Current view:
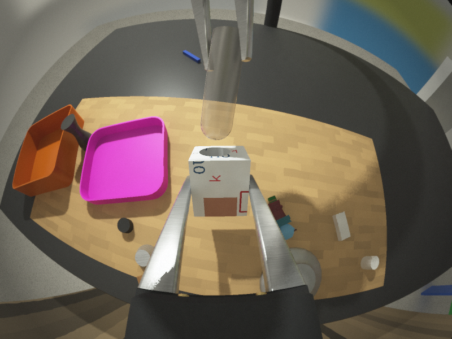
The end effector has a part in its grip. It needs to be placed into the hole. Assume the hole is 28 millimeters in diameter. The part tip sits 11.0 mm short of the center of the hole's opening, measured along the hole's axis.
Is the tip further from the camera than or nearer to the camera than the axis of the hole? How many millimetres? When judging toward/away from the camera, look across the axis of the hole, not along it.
Hard to tell from this view: probably between 9.0 mm nearer and 4.0 mm further. A closer look or another angle would help.

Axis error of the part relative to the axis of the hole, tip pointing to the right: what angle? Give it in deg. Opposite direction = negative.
-8

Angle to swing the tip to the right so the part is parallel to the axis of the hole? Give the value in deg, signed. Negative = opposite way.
8

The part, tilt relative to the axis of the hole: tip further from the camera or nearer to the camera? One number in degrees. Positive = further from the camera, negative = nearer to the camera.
1

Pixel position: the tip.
(214,139)

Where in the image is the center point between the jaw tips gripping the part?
(226,65)

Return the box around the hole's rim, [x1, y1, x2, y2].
[198, 147, 230, 156]

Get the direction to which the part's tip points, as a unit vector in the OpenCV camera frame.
[-0.14, 0.90, 0.42]

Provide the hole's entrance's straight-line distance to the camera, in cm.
15.6 cm

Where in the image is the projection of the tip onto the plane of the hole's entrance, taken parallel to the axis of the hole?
(214,151)
